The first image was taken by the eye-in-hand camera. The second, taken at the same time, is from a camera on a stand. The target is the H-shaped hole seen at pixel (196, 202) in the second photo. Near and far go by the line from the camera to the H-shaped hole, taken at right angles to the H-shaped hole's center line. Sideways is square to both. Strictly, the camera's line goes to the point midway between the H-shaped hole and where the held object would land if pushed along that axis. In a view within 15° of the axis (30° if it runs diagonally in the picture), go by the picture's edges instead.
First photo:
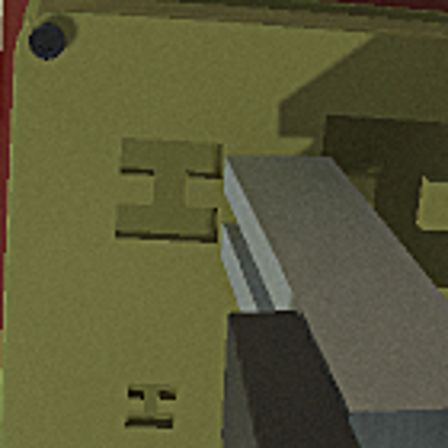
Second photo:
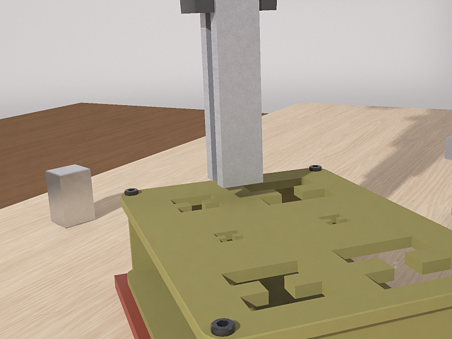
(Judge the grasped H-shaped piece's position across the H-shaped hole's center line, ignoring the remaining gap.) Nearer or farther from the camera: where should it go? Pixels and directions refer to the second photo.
nearer
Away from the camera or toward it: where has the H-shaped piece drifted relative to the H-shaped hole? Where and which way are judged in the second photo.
Away from it
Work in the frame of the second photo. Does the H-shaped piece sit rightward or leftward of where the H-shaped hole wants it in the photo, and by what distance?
Rightward, 17 mm
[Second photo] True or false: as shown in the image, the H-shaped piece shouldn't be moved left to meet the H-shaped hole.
False
